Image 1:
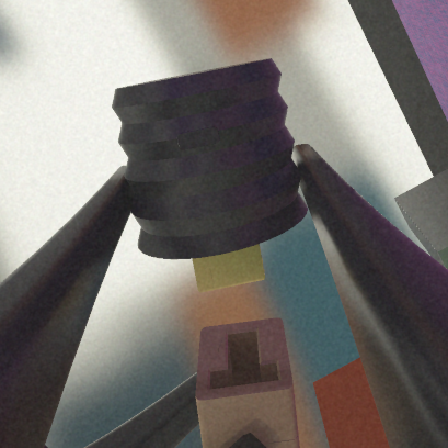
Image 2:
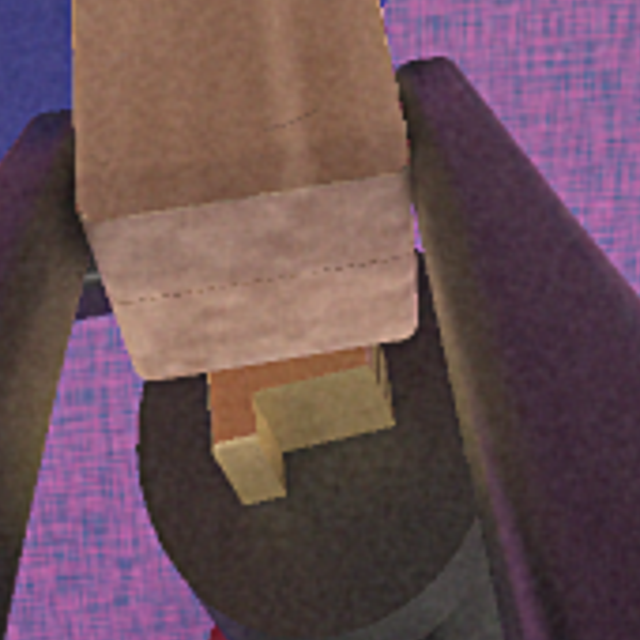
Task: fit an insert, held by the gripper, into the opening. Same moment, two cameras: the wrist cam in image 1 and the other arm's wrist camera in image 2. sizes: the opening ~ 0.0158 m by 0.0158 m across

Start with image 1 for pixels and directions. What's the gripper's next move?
Tilt the insert's rear end 4° right and 9° closer to the camera, pivoting on its tip. Then push it straight in.
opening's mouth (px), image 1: x=242, y=354
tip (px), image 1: x=232, y=270
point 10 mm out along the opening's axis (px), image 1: x=238, y=317
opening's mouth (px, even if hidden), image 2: x=263, y=228
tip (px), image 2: x=285, y=349
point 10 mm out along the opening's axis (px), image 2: x=274, y=286
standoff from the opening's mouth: 22.3 mm
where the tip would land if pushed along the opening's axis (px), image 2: x=262, y=228
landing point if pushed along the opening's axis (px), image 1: x=242, y=355
